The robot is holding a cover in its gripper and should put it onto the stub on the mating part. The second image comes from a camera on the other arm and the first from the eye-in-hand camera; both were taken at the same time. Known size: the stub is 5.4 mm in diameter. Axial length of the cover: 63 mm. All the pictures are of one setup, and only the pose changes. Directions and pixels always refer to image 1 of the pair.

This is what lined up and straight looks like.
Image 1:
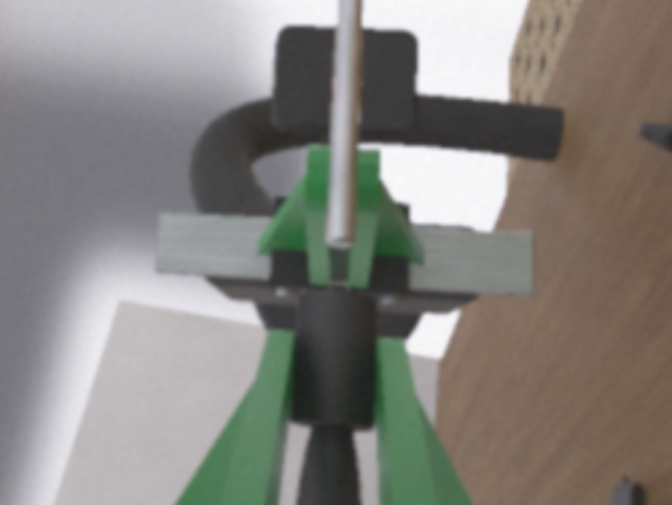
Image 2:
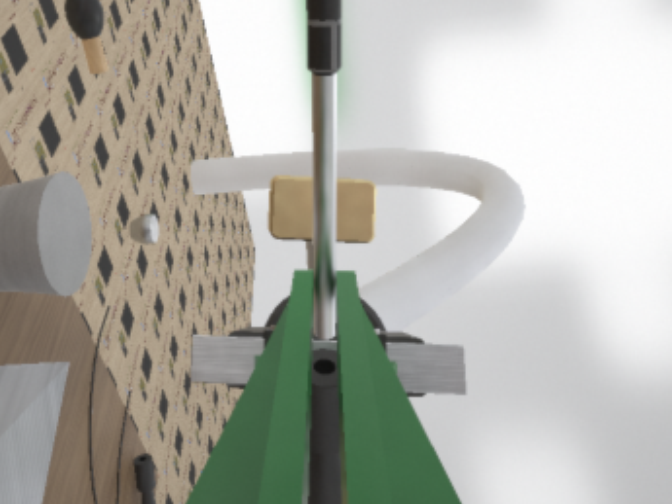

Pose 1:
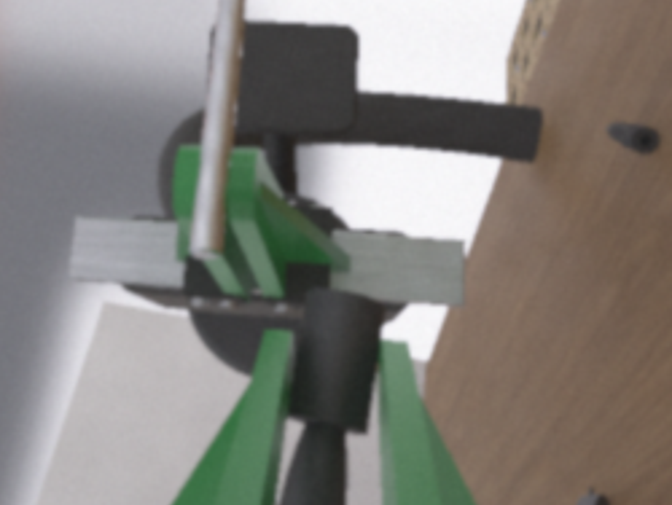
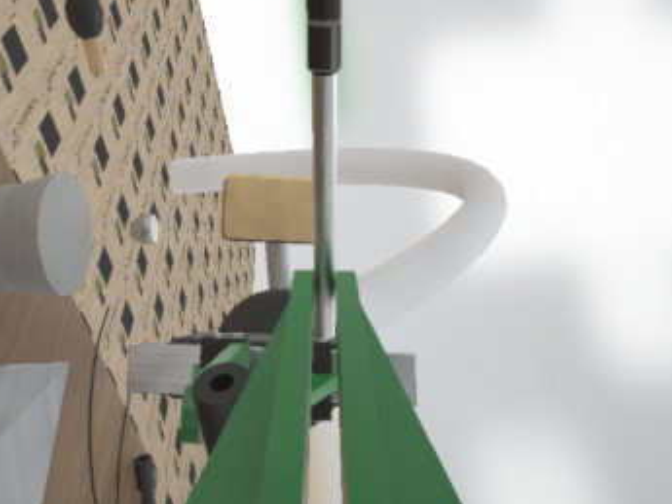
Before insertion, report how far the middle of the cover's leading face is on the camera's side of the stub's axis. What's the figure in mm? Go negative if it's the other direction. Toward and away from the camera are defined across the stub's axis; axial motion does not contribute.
-14

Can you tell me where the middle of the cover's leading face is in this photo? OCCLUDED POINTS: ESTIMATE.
(346, 299)

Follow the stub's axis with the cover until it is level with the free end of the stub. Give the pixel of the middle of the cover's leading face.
(347, 288)

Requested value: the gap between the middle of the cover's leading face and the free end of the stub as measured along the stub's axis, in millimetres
2 mm

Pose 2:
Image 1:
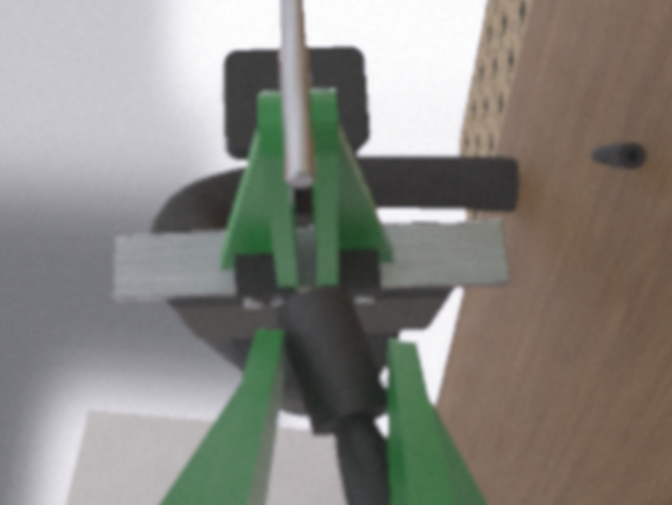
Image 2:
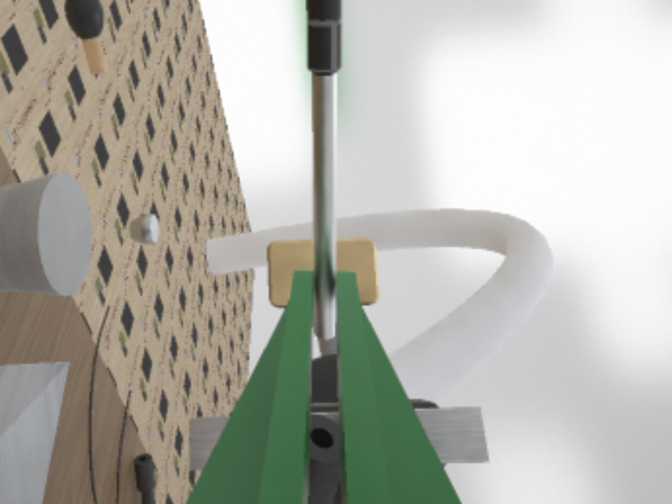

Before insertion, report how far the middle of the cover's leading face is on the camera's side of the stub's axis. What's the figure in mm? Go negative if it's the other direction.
-18

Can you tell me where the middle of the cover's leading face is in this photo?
(311, 302)

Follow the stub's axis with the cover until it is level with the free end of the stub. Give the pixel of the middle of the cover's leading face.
(307, 223)

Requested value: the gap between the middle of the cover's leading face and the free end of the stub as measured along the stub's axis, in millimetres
16 mm
